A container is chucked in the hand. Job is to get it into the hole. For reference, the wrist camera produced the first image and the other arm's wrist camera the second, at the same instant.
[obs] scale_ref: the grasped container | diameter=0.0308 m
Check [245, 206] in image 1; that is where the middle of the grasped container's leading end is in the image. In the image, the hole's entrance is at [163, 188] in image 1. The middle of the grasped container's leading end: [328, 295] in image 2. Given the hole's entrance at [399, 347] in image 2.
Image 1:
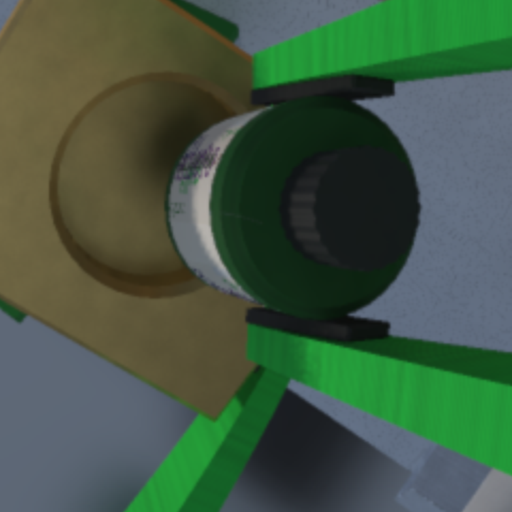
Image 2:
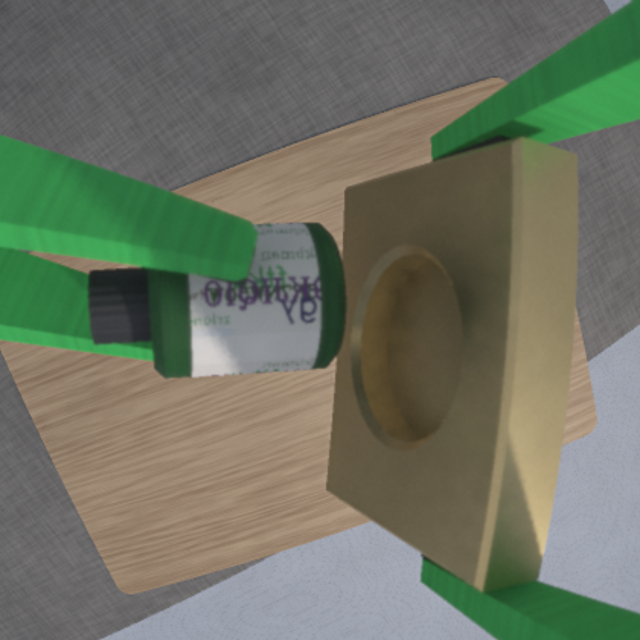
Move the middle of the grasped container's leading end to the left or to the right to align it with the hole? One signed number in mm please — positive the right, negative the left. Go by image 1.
-12
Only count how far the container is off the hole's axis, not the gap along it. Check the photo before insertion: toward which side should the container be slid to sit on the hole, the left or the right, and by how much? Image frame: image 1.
The left, 12 mm
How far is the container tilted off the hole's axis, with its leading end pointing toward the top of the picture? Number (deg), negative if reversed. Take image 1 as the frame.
-12.8
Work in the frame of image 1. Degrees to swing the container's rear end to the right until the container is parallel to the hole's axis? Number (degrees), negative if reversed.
-0.7
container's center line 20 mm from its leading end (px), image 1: [286, 207]
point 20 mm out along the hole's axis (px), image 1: [188, 213]
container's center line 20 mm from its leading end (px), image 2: [234, 299]
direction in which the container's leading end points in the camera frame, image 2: [1.00, -0.06, 0.05]
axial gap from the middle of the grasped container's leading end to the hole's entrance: 15 mm
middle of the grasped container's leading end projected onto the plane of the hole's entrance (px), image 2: [387, 299]
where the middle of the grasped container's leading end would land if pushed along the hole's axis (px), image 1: [223, 188]
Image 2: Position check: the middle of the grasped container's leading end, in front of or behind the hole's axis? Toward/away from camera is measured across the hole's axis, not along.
behind
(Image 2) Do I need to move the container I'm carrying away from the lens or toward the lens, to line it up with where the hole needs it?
I need to move it toward the lens.
